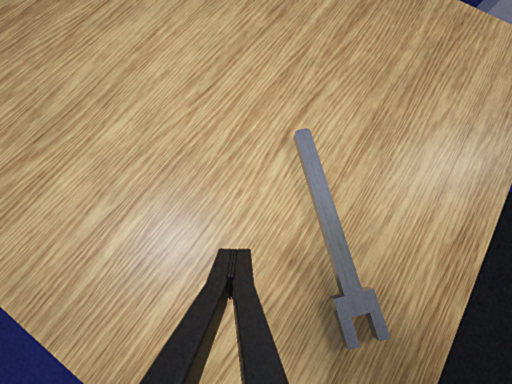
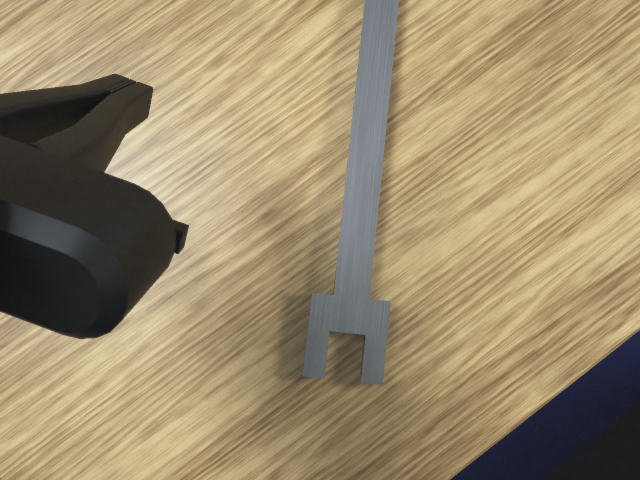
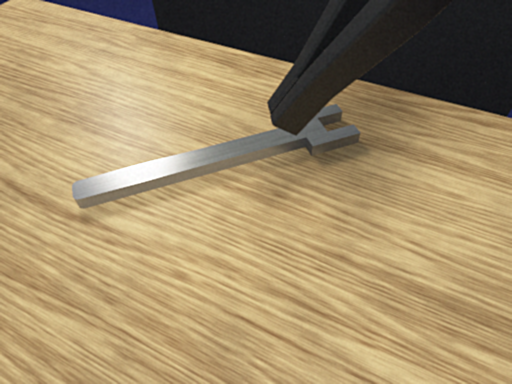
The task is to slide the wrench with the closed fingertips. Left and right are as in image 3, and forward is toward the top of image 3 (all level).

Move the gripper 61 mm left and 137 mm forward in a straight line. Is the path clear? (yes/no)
yes
